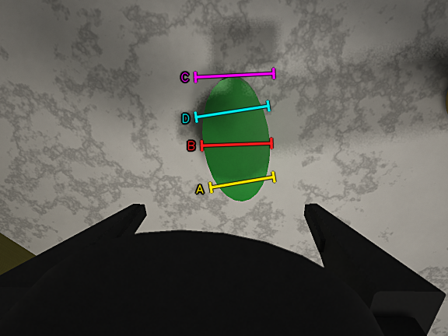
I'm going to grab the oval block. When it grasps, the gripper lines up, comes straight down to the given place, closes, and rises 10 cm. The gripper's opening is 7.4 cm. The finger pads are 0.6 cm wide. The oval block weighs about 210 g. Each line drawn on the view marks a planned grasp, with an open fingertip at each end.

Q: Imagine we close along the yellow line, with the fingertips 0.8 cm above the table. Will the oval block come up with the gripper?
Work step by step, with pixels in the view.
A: Open fingertips: (210, 187) and (273, 176)
Way in: clear.
The fingers overlap it by 3.4 cm from their tips.
They meet a corner or a slope.
That's too steep for friction to hold.
Answer: No.
